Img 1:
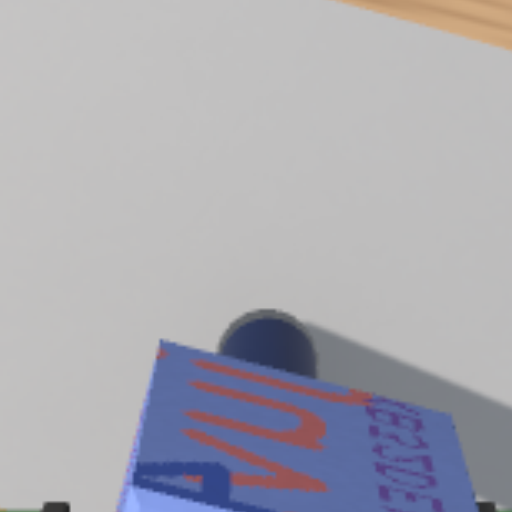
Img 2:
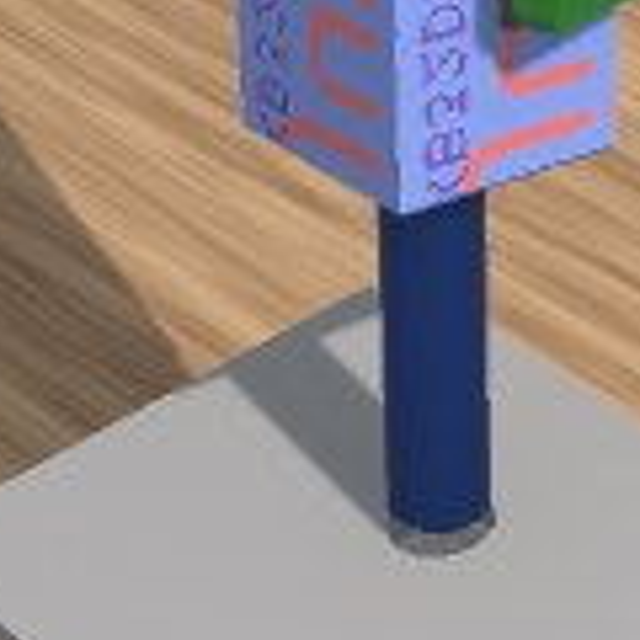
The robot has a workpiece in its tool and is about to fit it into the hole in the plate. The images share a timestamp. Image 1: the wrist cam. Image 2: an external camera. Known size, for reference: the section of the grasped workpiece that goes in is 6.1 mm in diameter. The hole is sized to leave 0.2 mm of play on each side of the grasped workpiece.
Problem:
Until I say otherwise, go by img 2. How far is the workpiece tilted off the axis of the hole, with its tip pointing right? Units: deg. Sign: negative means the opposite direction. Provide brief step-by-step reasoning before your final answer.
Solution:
Tip at x=438, y=513
30 mm back along its center line: x=427, y=33
If it were straight, that would be at x=359, y=77
The difference has a component of 74.7 px right
At about 18.68 px/mm, that's 74.7 / 18.68 = 4.0 mm
Its rear end leans asin(4.0 / 30) = 8° that way, so its tip points left
Answer: -8

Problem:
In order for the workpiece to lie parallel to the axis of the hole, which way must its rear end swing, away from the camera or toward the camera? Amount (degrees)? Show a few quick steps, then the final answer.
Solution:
Tip at x=438, y=513
30 mm back along its center line: x=427, y=33
If it were straight, that would be at x=359, y=77
The difference has a component of 41.0 px away from the camera
At about 9.83 px/mm, that's 41.0 / 9.83 = 4.2 mm
Its rear end leans asin(4.2 / 30) = 8° that way, so its tip points toward the camera
Answer: 8 deg toward
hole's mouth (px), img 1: x=266, y=359
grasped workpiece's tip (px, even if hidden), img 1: x=267, y=360
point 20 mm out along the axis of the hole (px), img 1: x=266, y=406
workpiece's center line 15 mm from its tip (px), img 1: x=267, y=446
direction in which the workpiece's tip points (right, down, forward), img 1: [0.00, -0.36, 0.93]
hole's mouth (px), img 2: x=441, y=522
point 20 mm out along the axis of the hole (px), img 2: x=390, y=240
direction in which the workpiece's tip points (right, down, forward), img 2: [-0.03, 0.87, 0.49]
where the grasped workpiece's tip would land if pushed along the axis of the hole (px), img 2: x=440, y=521
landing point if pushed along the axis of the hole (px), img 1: x=267, y=359

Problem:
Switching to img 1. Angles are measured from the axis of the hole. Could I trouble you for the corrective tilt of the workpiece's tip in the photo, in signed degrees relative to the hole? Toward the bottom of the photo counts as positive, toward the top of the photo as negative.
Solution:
+11°
